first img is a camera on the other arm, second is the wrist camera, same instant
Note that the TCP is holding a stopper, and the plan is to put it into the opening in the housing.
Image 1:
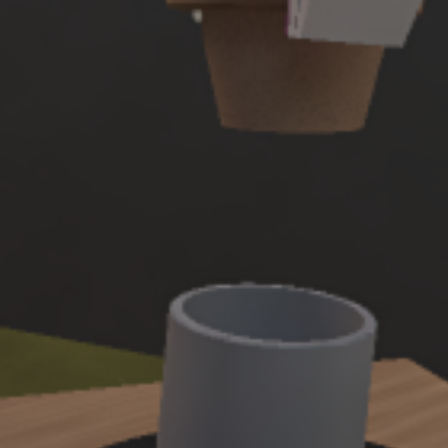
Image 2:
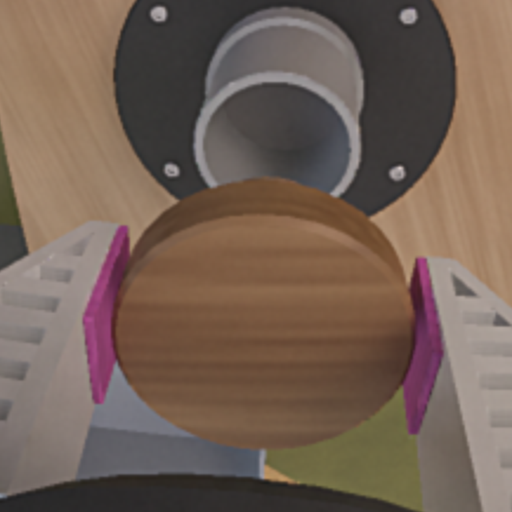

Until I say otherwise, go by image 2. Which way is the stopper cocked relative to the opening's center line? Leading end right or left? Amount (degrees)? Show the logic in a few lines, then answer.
Leading end at (266, 238)
30 mm back along its center line: (263, 341)
If it were straight, that would be at (254, 349)
The difference has a component of 7.8 px right
At about 6.53 px/mm, that's 7.8 / 6.53 = 1.2 mm
Its tail end leans asin(1.2 / 30) = 2° that way, so its leading end points left
=> Left, 2°
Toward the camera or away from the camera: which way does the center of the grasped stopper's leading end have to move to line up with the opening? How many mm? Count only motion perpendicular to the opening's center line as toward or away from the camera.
0.0 mm
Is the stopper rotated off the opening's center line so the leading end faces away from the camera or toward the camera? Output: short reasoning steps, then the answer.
If it were straight, the stopper would be seen about 35° from end-on
It's seen about 32° from end-on
Its tail end leans 35 - 32 = 3° toward the camera, so its leading end points away from the camera
=> Away
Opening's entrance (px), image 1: (274, 311)
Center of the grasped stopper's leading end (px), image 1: (292, 125)
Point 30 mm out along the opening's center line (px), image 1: (290, 151)
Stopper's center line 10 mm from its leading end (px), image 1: (293, 70)
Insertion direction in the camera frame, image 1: [-0.10, 0.99, 0.05]
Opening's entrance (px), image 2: (276, 150)
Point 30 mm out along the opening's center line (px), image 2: (267, 223)
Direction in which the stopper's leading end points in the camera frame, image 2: [-0.09, -0.46, 0.88]
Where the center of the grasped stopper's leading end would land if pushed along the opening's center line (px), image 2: (277, 150)
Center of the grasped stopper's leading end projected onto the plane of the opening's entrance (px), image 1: (274, 311)
